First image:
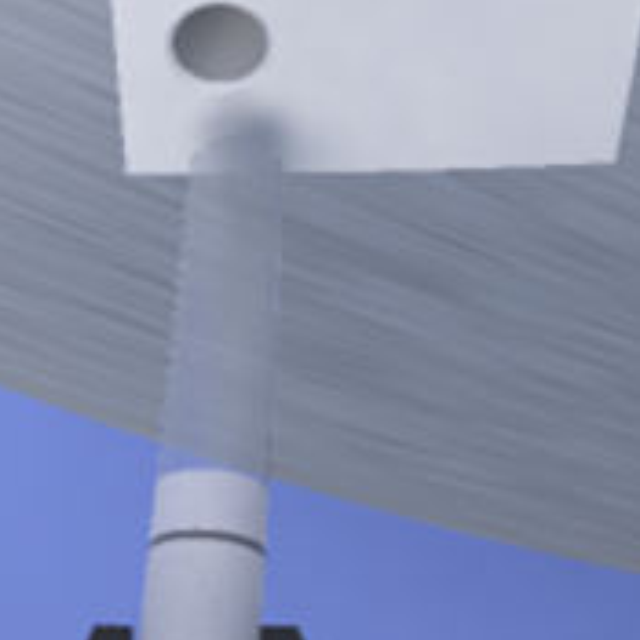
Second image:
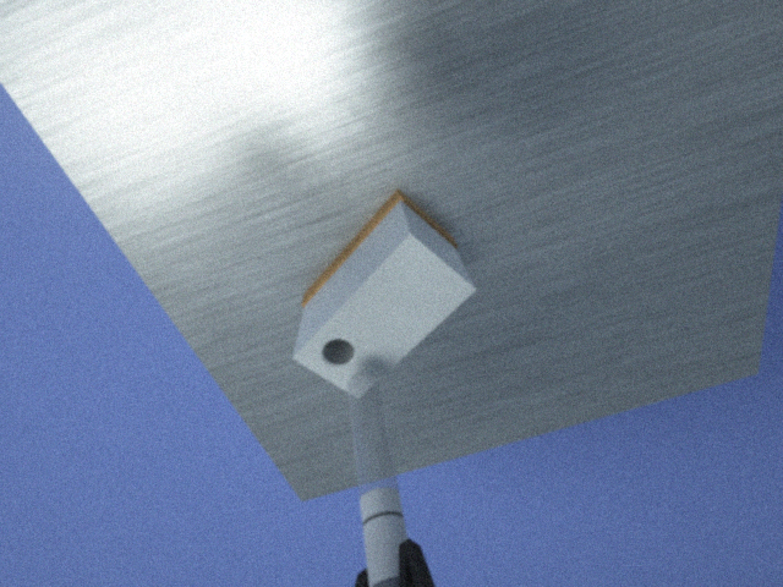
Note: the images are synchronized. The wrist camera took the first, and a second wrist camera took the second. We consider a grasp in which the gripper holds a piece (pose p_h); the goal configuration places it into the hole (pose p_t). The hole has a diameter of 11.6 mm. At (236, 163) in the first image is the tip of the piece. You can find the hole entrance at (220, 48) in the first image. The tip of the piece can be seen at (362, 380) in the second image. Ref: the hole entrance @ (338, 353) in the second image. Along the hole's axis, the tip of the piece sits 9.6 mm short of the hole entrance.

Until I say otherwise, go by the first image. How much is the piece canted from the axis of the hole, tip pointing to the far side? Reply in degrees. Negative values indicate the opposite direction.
-11

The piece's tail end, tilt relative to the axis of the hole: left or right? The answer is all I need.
left

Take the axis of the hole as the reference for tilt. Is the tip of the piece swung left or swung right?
It's swung right.

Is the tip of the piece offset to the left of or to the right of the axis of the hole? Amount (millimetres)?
right, 2.2 mm

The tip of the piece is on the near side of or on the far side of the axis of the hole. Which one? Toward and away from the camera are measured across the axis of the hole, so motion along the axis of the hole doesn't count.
far side

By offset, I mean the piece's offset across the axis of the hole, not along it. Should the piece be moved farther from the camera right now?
No
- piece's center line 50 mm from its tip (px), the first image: (205, 569)
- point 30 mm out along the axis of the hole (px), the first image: (215, 221)
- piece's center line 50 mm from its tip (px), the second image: (384, 529)
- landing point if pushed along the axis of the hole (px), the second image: (362, 364)
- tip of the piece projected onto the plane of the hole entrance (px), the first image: (237, 113)

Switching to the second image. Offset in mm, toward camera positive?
-4.5 mm

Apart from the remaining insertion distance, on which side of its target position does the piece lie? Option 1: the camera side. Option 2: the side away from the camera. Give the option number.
2
